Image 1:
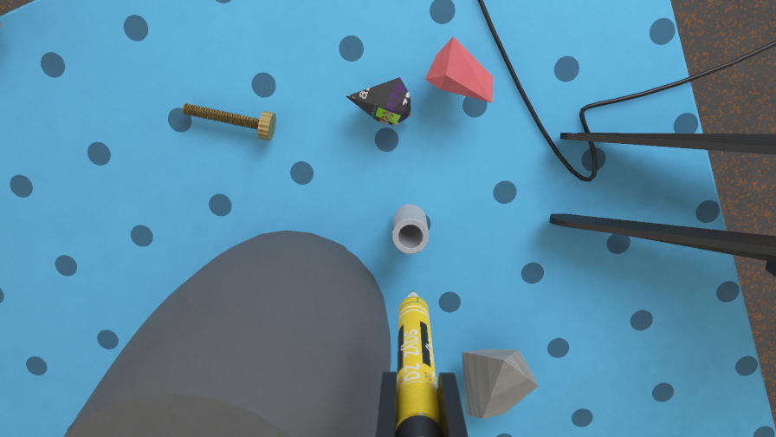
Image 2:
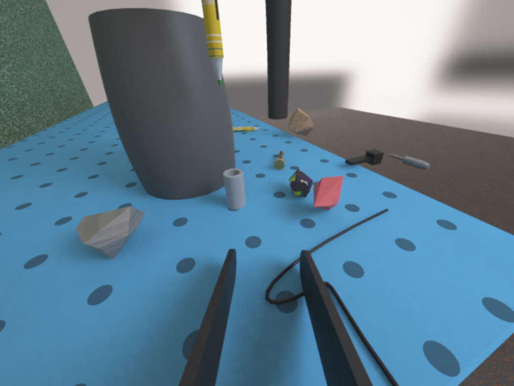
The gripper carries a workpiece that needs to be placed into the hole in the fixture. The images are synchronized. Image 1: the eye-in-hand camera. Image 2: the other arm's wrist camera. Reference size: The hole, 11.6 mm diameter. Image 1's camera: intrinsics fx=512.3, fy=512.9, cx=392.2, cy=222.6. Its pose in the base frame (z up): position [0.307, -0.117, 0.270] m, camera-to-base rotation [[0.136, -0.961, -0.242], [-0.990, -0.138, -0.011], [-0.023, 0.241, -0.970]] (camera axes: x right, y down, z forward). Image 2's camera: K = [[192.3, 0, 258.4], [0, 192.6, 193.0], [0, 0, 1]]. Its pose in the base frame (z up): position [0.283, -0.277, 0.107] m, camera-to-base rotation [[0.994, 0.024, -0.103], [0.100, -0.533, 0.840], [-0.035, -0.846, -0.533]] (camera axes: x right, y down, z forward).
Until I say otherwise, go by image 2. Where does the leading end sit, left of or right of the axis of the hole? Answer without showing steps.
left
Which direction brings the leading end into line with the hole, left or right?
right
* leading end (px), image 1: [412, 291]
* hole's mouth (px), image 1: [410, 236]
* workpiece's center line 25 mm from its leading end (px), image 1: [414, 321]
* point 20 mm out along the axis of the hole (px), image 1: [411, 248]
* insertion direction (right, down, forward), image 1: [0.02, -0.24, 0.97]
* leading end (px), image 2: [220, 86]
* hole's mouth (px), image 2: [232, 172]
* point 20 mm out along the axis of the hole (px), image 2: [230, 150]
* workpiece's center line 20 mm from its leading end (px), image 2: [215, 50]
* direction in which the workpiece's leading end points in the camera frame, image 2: [0.03, 0.85, 0.53]
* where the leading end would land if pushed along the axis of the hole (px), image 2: [230, 172]
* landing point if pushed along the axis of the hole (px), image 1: [410, 240]
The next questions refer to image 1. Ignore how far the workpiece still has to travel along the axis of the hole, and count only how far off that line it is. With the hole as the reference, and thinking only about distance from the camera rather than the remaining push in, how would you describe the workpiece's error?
Further from the camera than the target
